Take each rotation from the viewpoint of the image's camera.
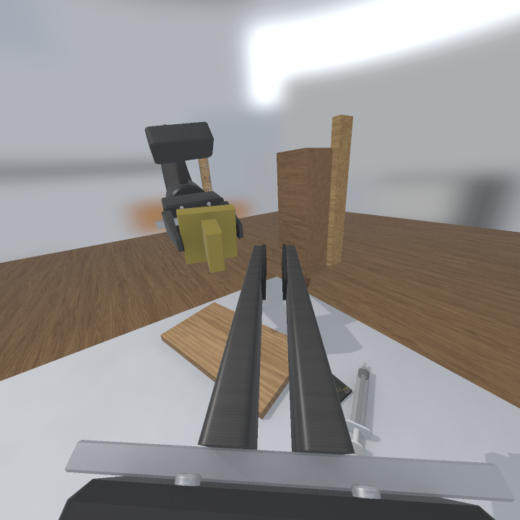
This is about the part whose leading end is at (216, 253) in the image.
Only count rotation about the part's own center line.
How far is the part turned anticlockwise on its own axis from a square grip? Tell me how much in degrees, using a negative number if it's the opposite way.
-2.5
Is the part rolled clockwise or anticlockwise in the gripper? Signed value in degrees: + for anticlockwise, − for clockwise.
-2.5
